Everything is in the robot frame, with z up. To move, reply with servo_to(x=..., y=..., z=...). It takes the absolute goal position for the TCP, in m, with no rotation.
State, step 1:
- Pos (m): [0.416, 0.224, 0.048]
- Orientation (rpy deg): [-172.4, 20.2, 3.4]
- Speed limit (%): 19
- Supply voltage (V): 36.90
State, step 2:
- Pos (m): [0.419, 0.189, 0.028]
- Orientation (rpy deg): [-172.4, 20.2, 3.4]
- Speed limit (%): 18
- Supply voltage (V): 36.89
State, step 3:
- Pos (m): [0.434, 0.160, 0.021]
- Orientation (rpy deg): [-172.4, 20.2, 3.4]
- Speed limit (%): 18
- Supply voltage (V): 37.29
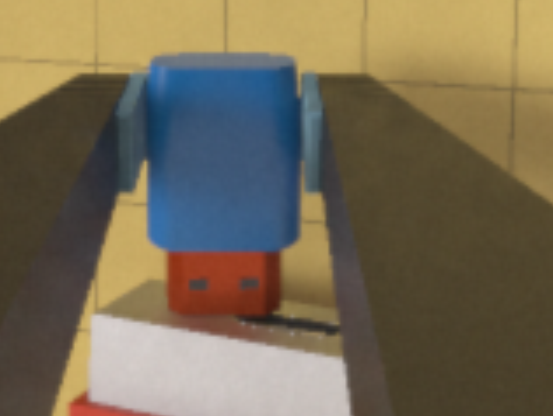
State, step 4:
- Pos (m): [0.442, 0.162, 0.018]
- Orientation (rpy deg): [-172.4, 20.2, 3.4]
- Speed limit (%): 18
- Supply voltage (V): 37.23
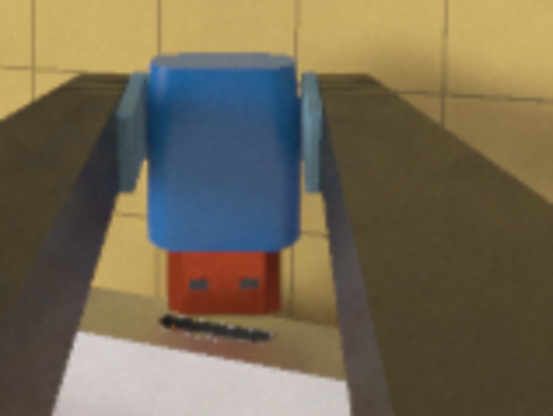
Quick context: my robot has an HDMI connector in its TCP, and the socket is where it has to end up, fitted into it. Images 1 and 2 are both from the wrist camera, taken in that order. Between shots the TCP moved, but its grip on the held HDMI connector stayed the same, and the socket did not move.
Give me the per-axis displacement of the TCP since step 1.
[0.026, -0.062, -0.030]
